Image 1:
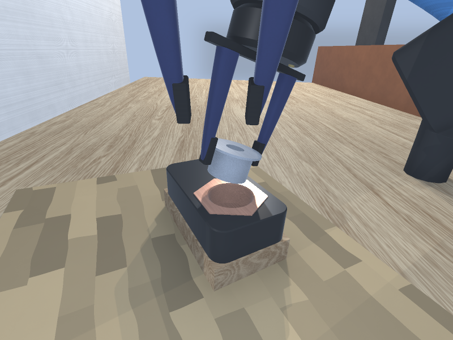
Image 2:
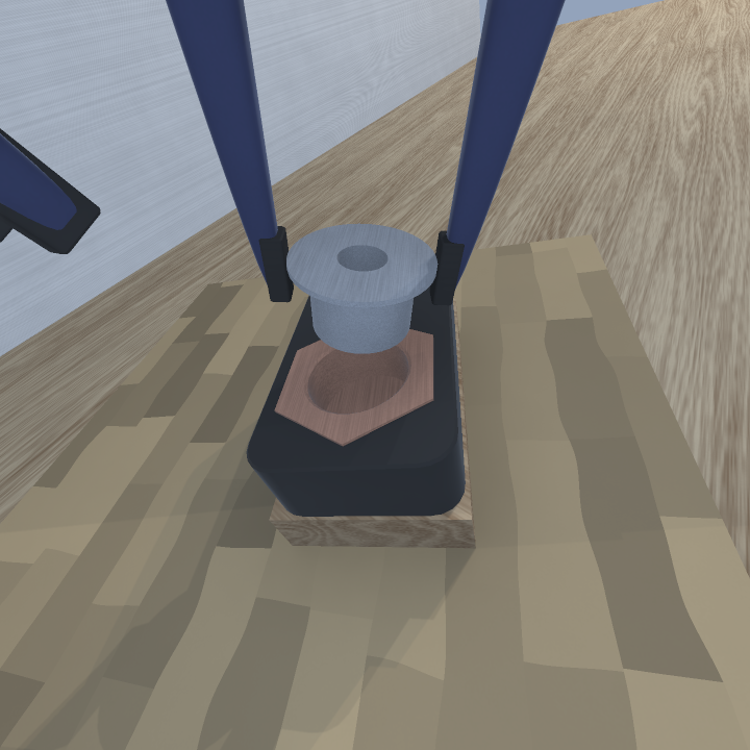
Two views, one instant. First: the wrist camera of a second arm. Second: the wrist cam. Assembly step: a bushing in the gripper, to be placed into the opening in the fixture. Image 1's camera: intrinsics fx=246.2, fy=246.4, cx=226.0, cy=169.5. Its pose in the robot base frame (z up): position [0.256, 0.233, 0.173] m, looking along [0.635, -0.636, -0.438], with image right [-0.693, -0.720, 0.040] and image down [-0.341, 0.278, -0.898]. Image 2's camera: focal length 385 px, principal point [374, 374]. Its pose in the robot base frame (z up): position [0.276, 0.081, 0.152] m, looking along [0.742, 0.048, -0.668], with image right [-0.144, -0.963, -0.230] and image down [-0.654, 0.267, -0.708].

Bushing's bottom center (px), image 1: [226, 174]
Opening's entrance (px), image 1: [230, 194]
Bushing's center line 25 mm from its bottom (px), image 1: [234, 149]
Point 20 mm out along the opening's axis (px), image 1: [231, 174]
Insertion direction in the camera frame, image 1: [-0.04, 0.90, 0.44]
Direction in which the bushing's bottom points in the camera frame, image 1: [-0.28, 0.91, 0.32]
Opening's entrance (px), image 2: [356, 371]
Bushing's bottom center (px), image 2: [361, 320]
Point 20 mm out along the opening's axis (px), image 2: [341, 330]
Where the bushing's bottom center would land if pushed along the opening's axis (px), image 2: [369, 345]
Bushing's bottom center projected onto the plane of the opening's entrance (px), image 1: [226, 186]
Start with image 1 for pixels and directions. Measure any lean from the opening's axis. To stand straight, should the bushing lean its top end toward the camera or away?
toward
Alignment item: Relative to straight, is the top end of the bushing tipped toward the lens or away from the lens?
The top end is tipped 7° away from the lens.
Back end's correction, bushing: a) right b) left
b
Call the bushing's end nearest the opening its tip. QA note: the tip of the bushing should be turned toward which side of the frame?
Right
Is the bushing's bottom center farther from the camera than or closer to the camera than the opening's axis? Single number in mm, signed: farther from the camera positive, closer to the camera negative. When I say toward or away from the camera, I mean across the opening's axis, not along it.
14.2
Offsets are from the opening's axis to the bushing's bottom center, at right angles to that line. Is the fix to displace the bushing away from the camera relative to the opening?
No
